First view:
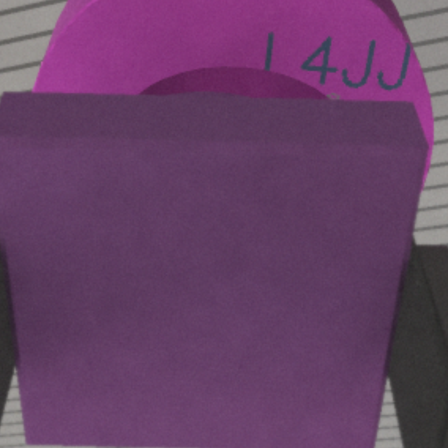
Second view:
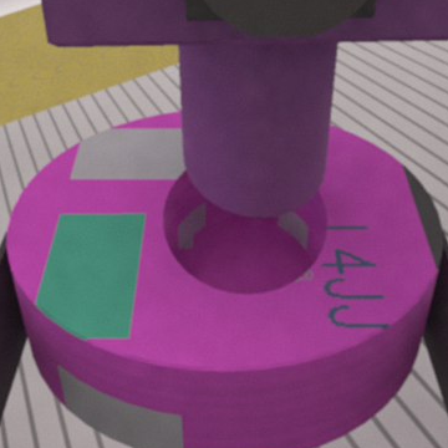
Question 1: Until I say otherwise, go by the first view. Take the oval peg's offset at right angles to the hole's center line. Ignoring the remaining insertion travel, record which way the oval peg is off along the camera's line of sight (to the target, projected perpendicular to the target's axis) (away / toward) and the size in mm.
Toward, 1.8 mm
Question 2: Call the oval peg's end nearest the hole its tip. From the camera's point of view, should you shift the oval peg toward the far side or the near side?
The far side
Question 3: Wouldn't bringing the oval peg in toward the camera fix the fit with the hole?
No
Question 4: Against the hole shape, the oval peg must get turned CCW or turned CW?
CW
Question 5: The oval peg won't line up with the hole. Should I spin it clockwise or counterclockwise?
Spin it 3° clockwise.
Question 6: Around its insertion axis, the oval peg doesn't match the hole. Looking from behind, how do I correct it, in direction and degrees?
Clockwise by 3°
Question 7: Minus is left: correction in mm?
4.9 mm
